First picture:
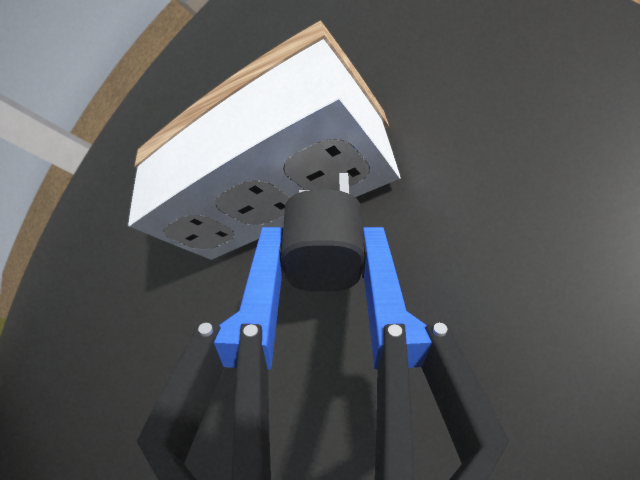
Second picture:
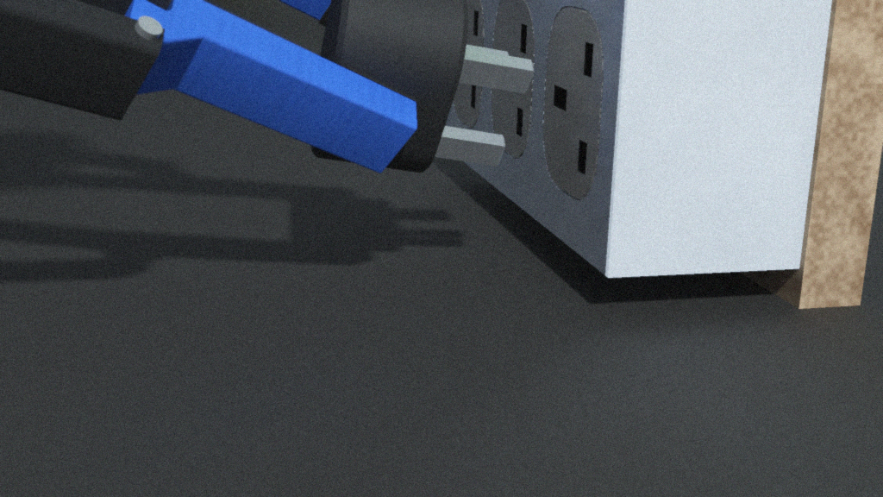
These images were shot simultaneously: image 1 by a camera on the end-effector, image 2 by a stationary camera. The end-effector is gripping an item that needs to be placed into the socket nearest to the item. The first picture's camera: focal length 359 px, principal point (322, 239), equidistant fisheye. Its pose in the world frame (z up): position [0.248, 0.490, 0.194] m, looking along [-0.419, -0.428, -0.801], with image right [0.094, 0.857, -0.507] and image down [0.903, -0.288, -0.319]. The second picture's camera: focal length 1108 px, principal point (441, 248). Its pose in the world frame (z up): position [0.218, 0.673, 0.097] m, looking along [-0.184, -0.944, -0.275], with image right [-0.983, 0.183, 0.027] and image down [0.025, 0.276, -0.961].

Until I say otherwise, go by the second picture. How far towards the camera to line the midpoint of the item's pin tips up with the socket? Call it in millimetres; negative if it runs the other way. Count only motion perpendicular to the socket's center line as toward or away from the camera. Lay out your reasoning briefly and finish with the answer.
The second picture: tip at (511, 88), socket at (570, 102)
The first picture: tip at (322, 191), socket at (327, 169)
Let g be the gap along the axis, d the offset away from the second picture's camera, and s the offset downward in the second picture
s ≈ -3.3 mm
In the second picture it looks 13.7 mm out along the axis: 0.94 g + 0.34 d = 13.7
In the first picture it looks -4.3 mm across the axis (right is positive): -0.85 d + 0.53 s = -4.3
Solving: g = 13.5 mm, d = 3.0 mm
Answer: 3.0
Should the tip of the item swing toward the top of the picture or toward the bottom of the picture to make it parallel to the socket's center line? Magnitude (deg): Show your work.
Tip at (511, 88)
30 mm back along its center line: (384, 67)
If it were straight, that would be at (384, 89)
The difference has a component of 22.2 px toward the top of the picture
At about 4.48 px/mm, that's 22.2 / 4.48 = 5.0 mm
Its back end leans asin(5.0 / 30) = 10° that way, so its tip points toward the bottom of the picture
Answer: up, 10 deg
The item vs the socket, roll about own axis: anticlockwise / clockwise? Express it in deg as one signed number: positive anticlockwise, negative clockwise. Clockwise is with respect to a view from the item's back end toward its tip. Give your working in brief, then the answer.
Across its tip, its midline runs from (494, 134) to (529, 39)
Matched to the socket, that would run from (499, 148) to (523, 27)
So it's rolled about 31° clockwise
Answer: -31
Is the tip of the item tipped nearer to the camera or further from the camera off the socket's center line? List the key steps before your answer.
Tip at (511, 88)
30 mm back along its center line: (384, 67)
If it were straight, that would be at (384, 89)
The difference has a component of 1.0 px further from the camera
At about 0.82 px/mm, that's 1.0 / 0.82 = 1.2 mm
Its back end leans asin(1.2 / 30) = 2° that way, so its tip points nearer to the camera
Answer: nearer
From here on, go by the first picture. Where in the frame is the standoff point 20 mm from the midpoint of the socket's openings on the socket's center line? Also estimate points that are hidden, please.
(333, 202)
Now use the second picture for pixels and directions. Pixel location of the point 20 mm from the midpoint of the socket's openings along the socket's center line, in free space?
(488, 103)
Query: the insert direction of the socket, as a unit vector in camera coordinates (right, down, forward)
[0.97, -0.04, 0.23]
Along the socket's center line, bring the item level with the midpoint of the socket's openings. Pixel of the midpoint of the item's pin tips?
(566, 88)
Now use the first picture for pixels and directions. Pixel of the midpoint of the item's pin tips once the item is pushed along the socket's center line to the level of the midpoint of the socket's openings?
(319, 170)
